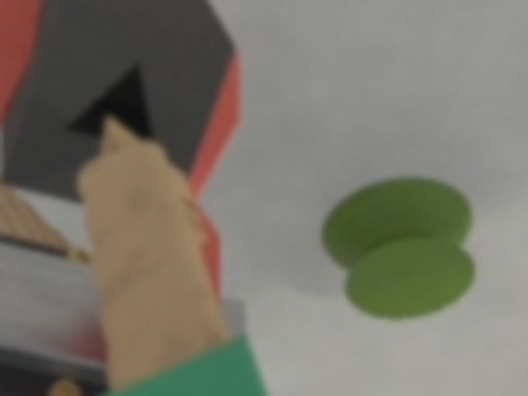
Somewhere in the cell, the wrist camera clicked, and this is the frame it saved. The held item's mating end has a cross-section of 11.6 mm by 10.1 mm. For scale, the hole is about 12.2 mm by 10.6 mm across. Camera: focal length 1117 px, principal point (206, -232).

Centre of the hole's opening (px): (119, 115)
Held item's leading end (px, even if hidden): (125, 161)
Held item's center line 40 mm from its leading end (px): (179, 374)
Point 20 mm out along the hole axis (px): (140, 192)
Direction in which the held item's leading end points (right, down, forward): [-0.18, -0.09, 0.98]
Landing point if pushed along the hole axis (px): (118, 132)

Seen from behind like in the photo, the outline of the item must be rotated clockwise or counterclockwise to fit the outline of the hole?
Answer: clockwise

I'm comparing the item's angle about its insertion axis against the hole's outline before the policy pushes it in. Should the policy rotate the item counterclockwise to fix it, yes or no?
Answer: No.

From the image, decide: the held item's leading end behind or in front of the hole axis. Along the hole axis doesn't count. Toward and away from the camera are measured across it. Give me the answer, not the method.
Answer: Behind

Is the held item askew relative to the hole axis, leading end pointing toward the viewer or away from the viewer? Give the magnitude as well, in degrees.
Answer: Away, 1°
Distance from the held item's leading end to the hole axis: 2.2 mm
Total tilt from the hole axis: 1°
